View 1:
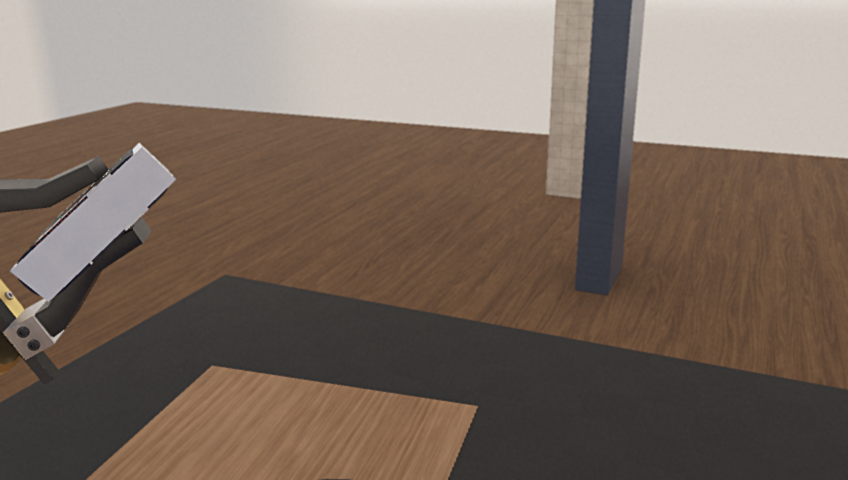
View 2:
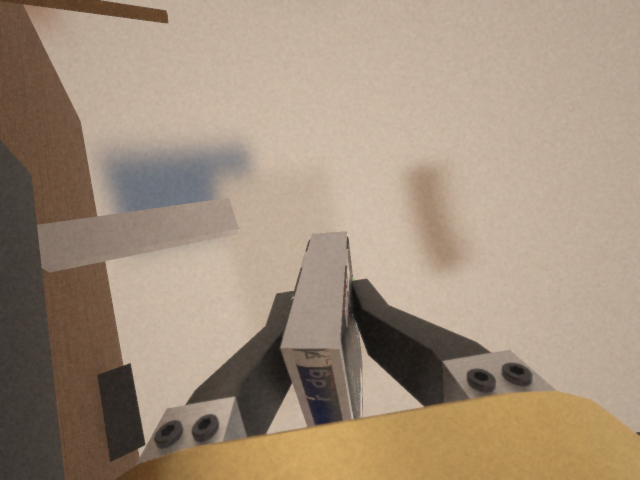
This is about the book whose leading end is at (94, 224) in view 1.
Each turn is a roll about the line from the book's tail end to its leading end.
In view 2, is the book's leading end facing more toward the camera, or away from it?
away

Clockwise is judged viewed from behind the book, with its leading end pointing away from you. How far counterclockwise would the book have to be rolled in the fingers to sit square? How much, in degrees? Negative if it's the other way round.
+13
